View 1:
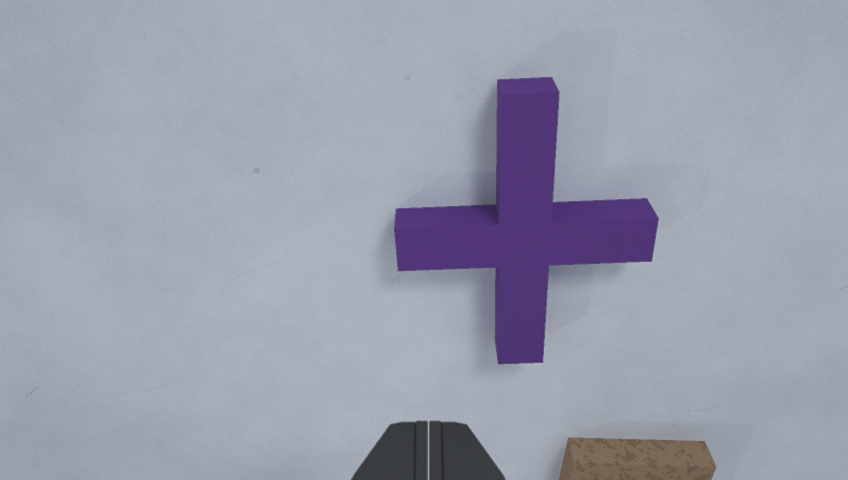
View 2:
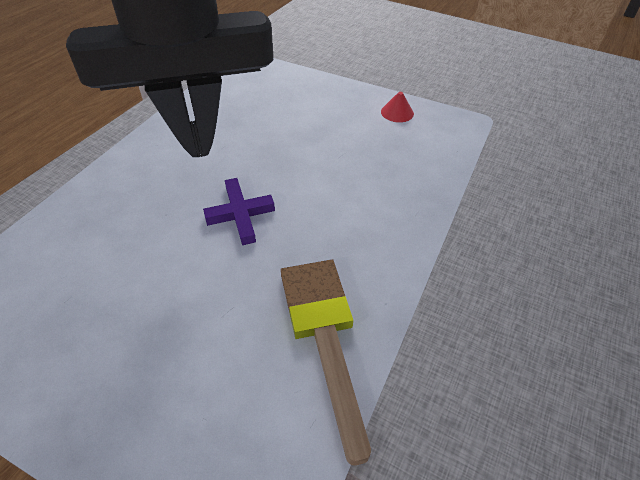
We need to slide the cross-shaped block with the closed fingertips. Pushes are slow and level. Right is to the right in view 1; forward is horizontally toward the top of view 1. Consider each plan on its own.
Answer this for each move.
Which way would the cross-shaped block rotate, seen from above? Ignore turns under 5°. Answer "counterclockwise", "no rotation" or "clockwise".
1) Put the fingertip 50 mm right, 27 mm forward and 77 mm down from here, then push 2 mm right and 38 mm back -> clockwise
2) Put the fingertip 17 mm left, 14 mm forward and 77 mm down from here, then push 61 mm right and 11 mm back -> clockwise
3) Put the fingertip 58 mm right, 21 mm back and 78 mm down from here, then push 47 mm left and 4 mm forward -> clockwise
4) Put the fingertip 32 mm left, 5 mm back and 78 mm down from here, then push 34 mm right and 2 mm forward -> no rotation
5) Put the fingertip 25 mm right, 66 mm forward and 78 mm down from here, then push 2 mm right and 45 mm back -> no rotation
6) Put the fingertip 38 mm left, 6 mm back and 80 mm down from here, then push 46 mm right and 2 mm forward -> no rotation
